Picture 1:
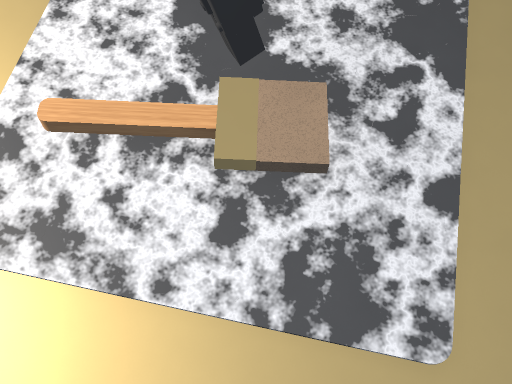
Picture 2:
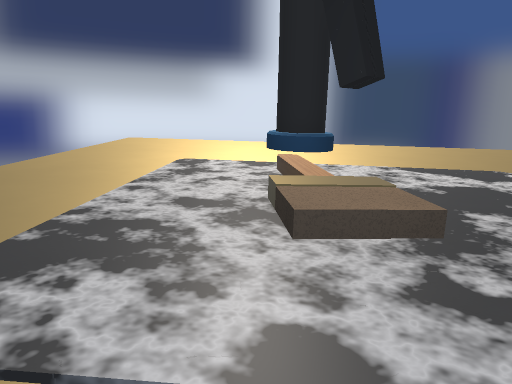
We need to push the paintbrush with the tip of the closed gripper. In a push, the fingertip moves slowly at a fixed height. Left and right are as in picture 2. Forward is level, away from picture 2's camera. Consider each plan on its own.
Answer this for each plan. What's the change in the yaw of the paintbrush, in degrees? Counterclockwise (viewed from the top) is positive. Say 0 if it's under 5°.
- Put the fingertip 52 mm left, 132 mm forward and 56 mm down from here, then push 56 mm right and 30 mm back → -19
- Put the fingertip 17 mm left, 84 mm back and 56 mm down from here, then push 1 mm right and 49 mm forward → 0
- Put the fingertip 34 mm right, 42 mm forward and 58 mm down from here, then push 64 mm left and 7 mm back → 24
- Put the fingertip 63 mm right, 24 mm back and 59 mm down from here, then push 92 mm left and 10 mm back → -31
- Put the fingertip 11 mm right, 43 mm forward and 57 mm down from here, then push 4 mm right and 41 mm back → -14
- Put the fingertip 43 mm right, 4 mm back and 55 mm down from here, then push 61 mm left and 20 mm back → -27
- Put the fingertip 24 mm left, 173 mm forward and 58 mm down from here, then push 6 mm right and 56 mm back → 0
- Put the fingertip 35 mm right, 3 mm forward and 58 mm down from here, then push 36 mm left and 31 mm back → -19
